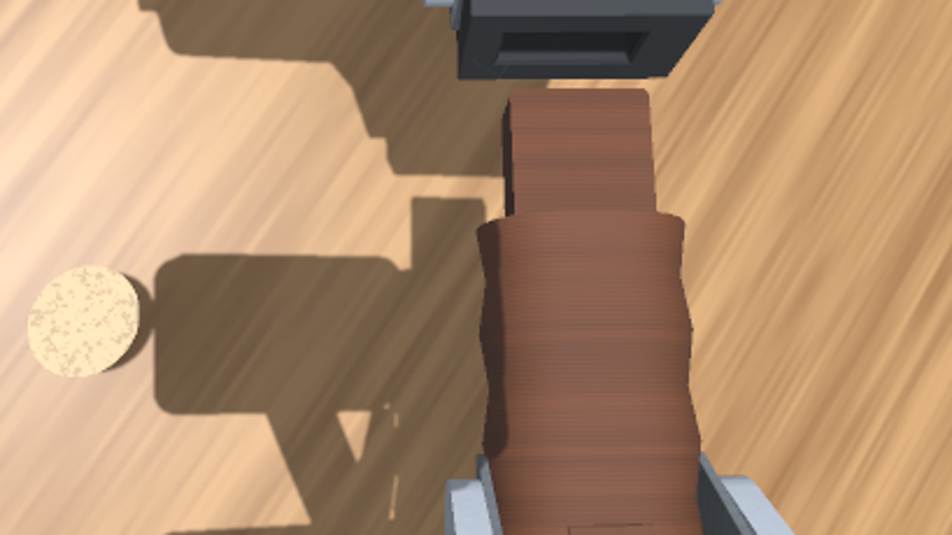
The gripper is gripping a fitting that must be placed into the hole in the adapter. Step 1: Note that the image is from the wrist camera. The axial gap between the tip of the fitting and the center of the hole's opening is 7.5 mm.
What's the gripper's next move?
It's lined up and straight, so push it straight in.
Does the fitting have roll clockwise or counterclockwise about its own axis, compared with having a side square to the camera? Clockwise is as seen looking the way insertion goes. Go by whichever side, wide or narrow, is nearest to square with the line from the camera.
clockwise
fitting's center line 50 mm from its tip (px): (591, 478)
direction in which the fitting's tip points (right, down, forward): [-0.01, -0.98, 0.20]
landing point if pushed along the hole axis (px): (569, 48)
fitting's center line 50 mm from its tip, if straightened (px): (591, 478)
